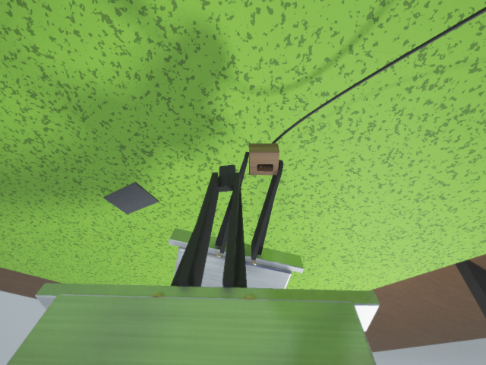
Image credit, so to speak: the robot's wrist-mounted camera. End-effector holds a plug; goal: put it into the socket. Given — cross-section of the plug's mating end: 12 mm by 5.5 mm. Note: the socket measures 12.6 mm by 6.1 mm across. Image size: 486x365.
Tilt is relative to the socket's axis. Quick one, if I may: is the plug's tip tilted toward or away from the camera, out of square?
Toward
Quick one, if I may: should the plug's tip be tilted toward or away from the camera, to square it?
Away
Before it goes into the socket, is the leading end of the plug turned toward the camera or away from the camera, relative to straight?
toward
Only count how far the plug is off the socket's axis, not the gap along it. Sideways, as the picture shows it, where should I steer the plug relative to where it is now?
Further right
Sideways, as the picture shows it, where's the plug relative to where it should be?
Too far left
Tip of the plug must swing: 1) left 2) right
2
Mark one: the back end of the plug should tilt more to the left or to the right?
left
